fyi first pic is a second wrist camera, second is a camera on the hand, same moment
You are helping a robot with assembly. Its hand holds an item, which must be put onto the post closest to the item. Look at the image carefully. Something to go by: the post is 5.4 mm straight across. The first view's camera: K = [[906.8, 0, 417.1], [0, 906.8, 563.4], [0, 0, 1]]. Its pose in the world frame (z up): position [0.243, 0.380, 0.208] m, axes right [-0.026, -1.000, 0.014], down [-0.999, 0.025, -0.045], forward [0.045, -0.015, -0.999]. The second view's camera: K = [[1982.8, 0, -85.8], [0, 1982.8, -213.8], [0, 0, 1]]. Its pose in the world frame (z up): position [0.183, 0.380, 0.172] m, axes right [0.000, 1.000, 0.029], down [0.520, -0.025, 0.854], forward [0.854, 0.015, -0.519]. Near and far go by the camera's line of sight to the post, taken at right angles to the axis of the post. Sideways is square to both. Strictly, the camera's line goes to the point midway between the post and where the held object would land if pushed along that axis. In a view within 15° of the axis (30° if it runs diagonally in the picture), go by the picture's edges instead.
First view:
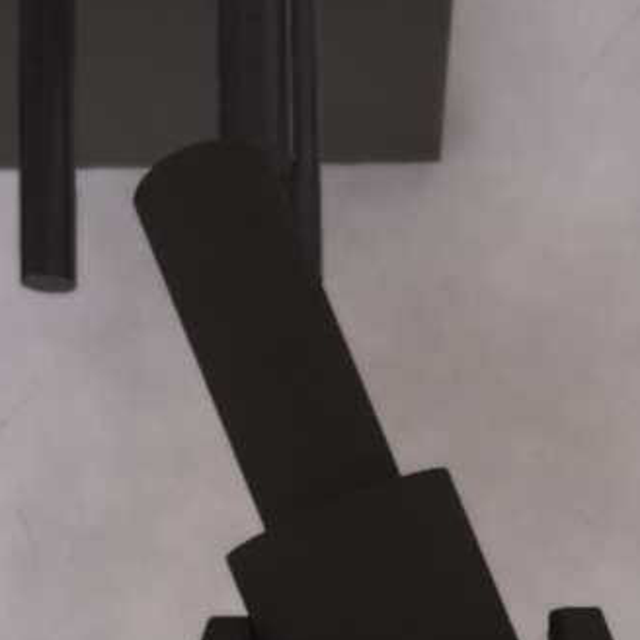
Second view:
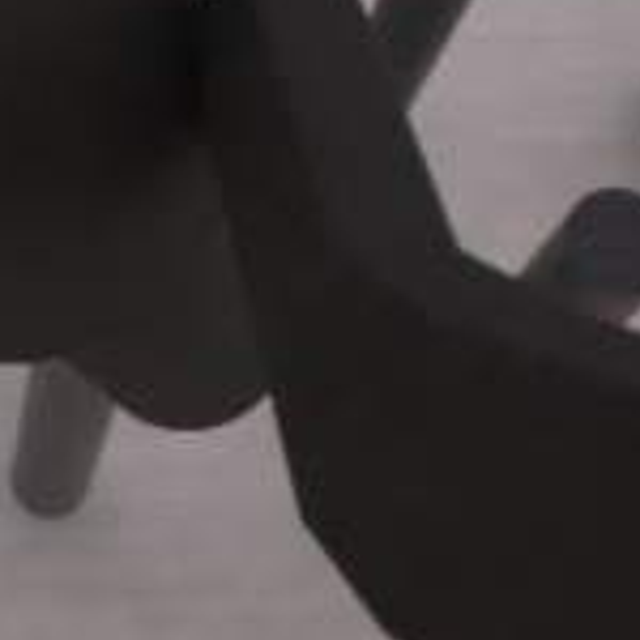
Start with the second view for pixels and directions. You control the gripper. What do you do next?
Swing the item's rear end 19° right and 8° farther from the camera, pivoting on its leading end. Shift the item 4.5 mm left and 2.8 mm farther from the camera. Then slide it straight on.
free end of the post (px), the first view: [256, 158]
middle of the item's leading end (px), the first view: [202, 181]
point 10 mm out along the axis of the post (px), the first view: [258, 292]
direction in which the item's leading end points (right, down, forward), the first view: [-0.38, -0.92, 0.03]
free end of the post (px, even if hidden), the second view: [107, 256]
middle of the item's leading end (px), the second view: [189, 320]
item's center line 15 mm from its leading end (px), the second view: [95, 219]
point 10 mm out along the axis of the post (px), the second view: [126, 183]
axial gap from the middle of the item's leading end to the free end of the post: 3.7 mm
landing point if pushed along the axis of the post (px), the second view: [180, 343]
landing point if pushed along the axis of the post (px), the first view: [201, 128]
